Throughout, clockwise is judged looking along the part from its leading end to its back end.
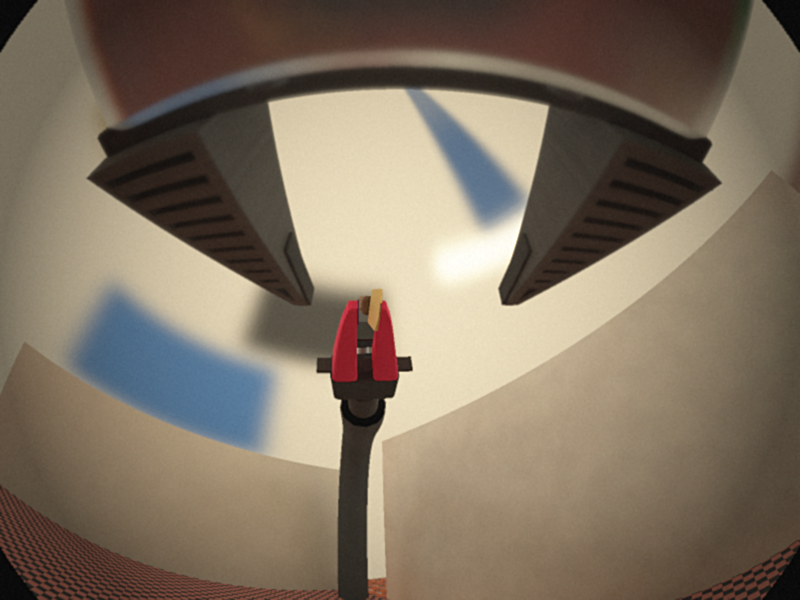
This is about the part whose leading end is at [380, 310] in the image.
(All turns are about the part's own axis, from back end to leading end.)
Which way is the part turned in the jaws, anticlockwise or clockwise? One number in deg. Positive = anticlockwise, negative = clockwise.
-7
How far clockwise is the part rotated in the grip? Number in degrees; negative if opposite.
7
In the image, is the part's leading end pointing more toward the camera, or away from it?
toward
